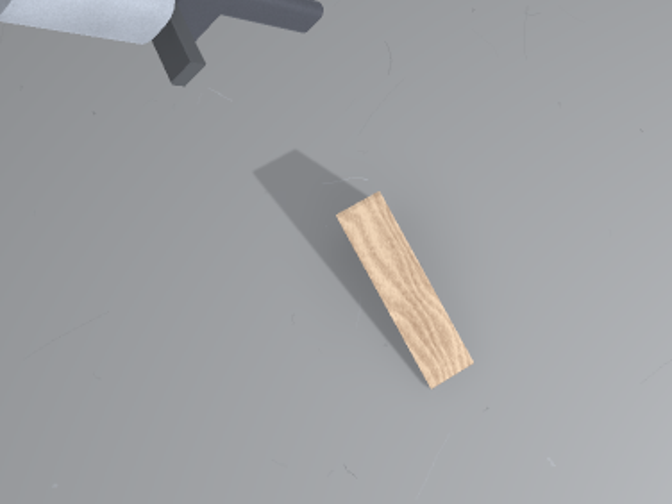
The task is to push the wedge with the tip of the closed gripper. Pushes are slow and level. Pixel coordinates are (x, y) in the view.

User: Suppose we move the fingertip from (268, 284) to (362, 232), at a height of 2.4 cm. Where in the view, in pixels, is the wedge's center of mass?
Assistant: (394, 269)

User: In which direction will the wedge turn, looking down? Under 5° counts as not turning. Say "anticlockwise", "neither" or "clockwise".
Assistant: clockwise
